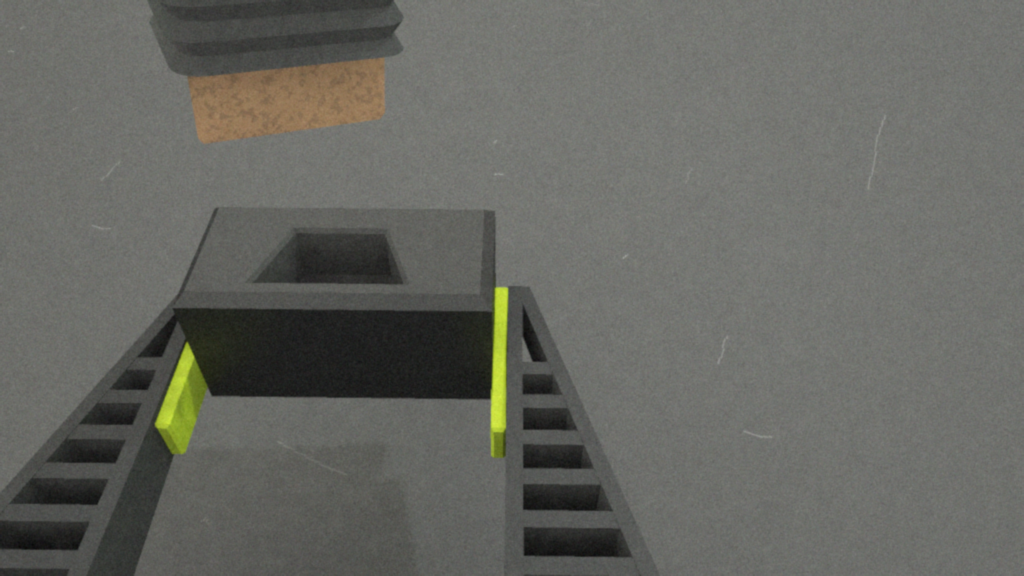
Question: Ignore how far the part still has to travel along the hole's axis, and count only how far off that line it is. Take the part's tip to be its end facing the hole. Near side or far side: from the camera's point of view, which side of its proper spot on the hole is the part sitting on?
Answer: Near side
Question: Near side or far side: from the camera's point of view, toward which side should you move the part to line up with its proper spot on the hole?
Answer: Far side
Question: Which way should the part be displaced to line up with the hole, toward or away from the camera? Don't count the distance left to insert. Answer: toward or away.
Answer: away
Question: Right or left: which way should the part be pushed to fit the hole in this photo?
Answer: It should be pushed to the right.
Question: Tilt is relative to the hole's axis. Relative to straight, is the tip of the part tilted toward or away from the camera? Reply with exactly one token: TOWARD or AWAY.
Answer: TOWARD
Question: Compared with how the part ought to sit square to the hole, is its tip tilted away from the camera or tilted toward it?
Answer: Toward it
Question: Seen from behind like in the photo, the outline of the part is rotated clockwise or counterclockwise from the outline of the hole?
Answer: counterclockwise
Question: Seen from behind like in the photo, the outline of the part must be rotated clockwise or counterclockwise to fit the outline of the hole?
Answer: clockwise
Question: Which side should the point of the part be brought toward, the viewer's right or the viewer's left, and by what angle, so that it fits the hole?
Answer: The viewer's right, 6.8°
